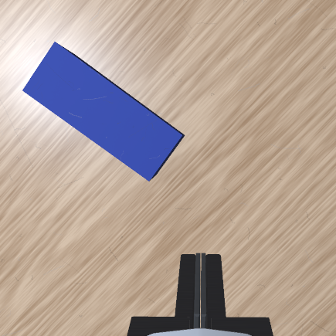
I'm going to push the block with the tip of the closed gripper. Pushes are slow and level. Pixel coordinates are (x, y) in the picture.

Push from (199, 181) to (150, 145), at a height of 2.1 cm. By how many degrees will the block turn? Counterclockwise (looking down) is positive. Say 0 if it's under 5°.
0
